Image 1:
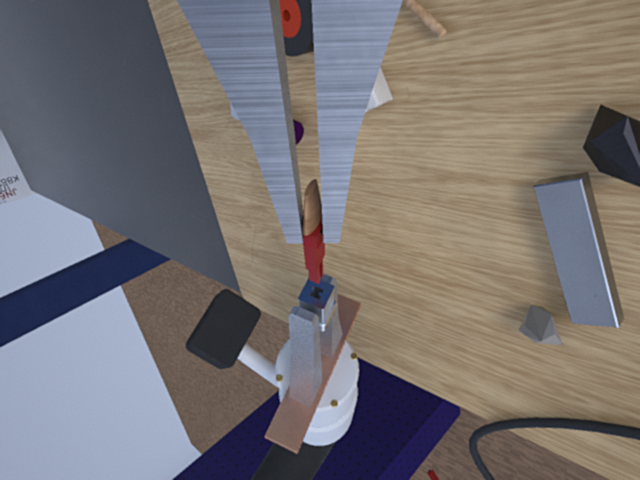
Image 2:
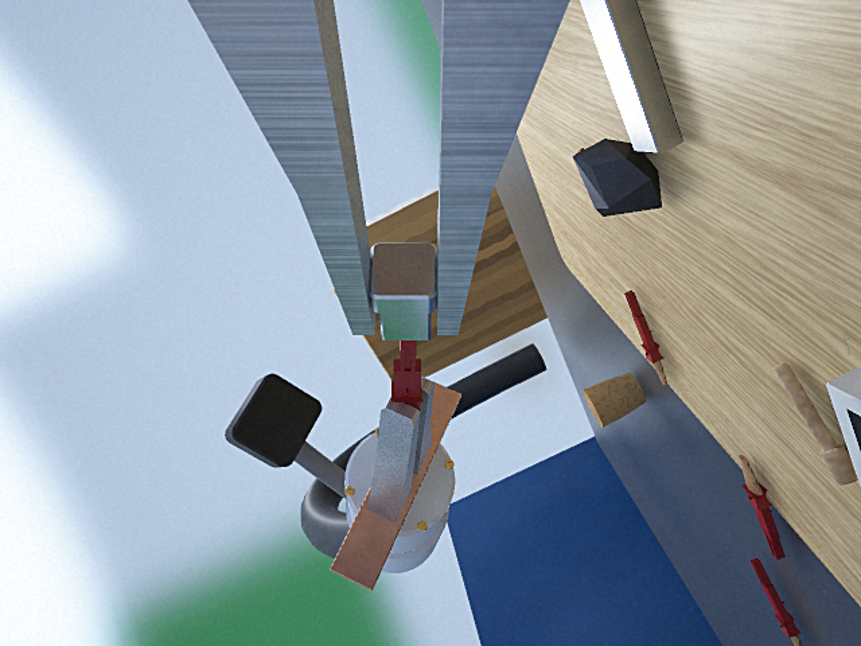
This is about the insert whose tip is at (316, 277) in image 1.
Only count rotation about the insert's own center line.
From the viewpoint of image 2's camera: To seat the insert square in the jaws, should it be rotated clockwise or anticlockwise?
Clockwise

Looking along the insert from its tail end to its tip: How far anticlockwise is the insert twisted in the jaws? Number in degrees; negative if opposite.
-26

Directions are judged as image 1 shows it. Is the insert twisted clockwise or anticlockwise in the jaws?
Clockwise

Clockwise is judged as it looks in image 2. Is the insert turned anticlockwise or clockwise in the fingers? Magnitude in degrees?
Anticlockwise, 26°
